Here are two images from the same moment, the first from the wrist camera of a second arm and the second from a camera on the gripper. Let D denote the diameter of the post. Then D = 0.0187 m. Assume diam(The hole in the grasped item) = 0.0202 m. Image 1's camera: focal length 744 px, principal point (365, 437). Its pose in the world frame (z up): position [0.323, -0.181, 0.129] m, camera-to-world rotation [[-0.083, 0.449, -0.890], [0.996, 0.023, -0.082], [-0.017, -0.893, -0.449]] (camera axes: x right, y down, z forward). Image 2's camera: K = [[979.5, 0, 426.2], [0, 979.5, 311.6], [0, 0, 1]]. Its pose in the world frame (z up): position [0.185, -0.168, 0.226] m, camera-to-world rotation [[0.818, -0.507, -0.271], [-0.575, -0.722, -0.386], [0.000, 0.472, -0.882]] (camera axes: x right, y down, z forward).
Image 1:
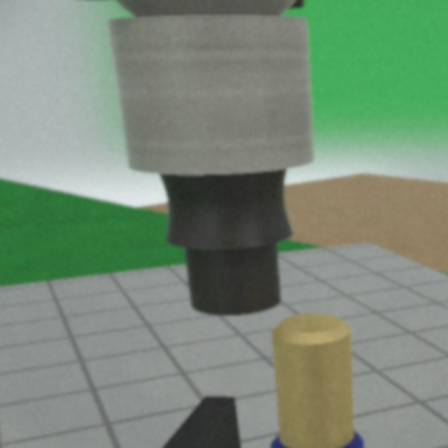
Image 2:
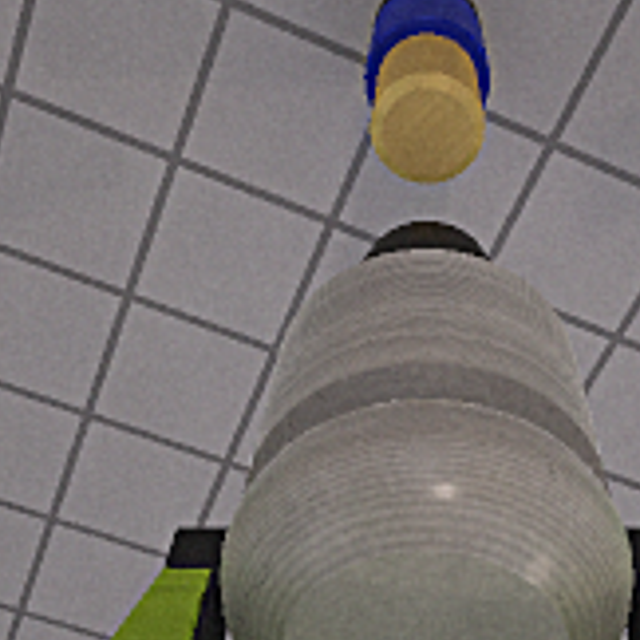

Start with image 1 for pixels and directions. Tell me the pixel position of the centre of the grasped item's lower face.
(236, 302)
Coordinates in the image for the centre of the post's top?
(310, 322)
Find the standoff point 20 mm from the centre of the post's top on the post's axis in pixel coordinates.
(306, 236)
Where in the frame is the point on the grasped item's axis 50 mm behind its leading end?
(215, 85)
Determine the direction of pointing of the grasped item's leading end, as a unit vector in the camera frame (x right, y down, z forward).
[0.02, 0.89, 0.45]
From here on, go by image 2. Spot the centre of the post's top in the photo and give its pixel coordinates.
(427, 133)
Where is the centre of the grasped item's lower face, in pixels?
(426, 280)
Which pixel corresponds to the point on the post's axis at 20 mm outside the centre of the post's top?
(427, 177)
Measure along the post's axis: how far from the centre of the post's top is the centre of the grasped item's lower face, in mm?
0.2 mm
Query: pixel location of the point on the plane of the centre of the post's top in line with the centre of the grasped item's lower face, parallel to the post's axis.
(426, 280)
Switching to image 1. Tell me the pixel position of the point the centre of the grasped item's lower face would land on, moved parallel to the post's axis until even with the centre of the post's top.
(236, 303)
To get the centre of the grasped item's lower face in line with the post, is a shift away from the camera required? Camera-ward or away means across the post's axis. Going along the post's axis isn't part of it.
No
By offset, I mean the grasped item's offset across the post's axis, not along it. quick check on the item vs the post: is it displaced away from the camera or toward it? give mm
away from the camera, 19.5 mm
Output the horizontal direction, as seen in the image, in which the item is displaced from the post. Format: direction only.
left
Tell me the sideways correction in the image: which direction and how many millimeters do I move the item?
Right, 17.6 mm
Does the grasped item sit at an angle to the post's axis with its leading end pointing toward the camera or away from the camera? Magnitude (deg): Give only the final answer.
0 degrees
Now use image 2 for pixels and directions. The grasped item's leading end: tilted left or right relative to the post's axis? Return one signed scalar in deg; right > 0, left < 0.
0
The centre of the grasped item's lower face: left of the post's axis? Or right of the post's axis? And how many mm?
Left, 0.2 mm
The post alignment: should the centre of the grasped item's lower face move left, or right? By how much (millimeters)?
Right, 0.2 mm
